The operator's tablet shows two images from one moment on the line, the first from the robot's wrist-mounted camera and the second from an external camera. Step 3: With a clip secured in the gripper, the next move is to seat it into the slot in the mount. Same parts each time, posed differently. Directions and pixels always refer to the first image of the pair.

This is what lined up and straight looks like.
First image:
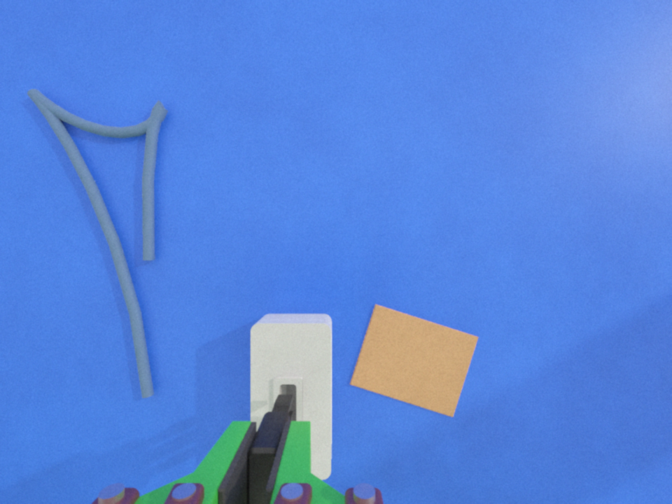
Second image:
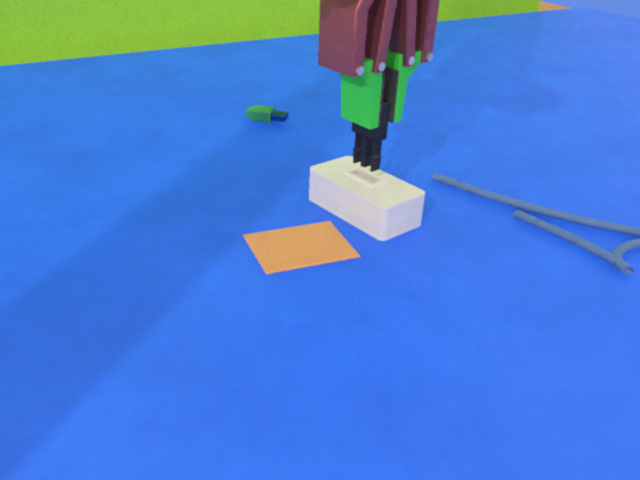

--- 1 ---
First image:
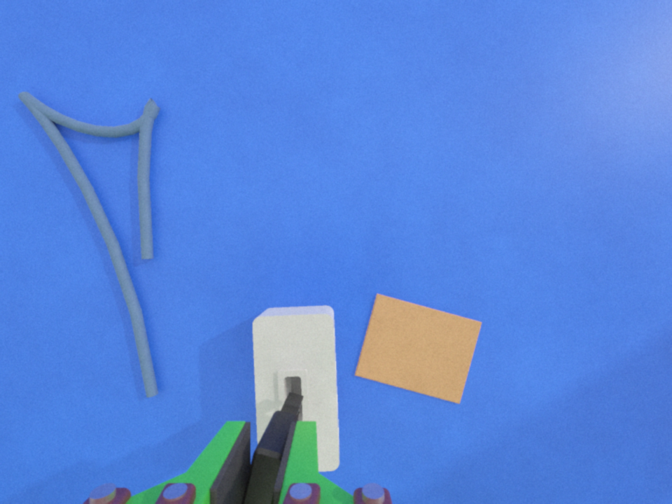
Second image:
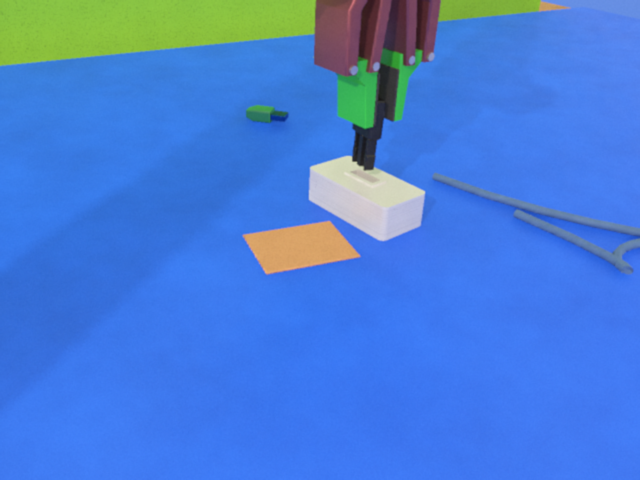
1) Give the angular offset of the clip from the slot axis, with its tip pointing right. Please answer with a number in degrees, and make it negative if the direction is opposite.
4
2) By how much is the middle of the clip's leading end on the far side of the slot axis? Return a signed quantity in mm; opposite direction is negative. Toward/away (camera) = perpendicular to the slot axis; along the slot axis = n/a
2.8
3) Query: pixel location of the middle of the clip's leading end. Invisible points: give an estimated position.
(291, 413)
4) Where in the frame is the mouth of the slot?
(293, 399)
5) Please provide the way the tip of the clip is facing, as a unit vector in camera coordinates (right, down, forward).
[0.07, -0.02, 1.00]
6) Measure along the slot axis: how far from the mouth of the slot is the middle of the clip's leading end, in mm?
5.6 mm

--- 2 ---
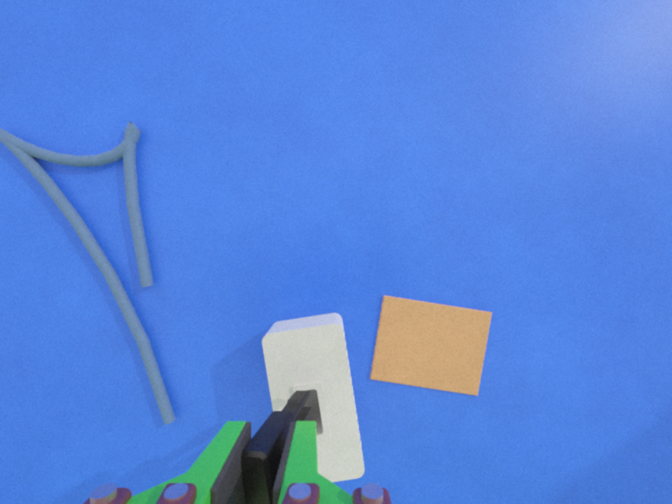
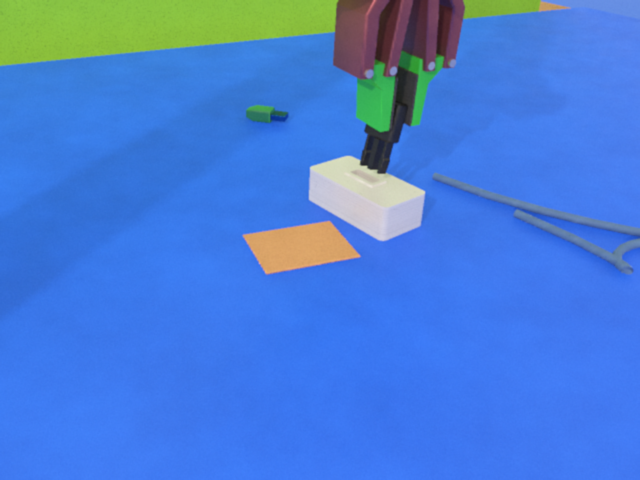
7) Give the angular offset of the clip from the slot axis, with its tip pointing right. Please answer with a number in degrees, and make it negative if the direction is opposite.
14
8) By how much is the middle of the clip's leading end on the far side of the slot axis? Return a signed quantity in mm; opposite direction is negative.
-3.4
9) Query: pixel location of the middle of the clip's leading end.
(305, 410)
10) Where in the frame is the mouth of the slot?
(311, 412)
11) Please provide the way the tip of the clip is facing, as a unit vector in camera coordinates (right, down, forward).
[0.24, -0.08, 0.97]
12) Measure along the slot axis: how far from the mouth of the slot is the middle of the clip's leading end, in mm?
5.3 mm

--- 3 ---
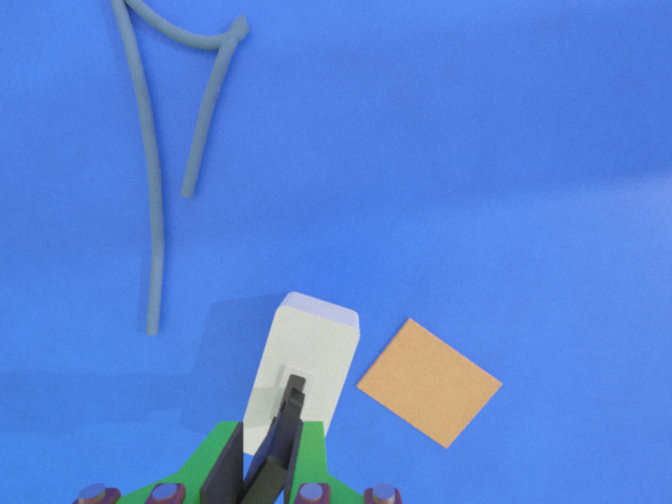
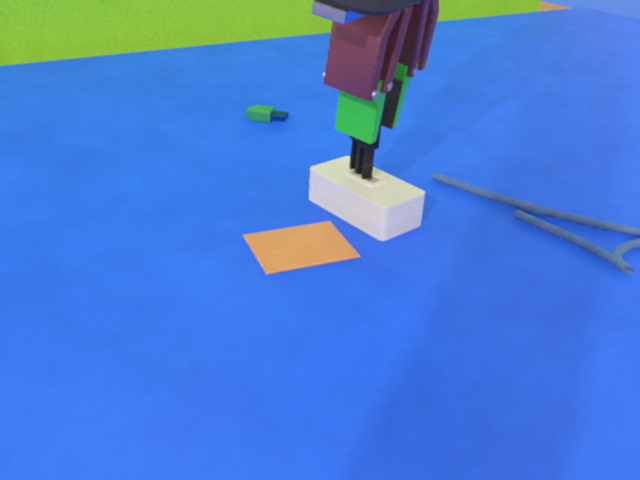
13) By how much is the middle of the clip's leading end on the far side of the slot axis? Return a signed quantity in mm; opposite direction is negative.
4.2
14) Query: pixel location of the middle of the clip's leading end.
(288, 407)
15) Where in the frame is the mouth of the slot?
(291, 397)
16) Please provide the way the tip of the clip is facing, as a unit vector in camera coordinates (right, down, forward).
[0.04, -0.11, 0.99]
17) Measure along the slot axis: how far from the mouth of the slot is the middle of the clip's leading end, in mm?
0.4 mm
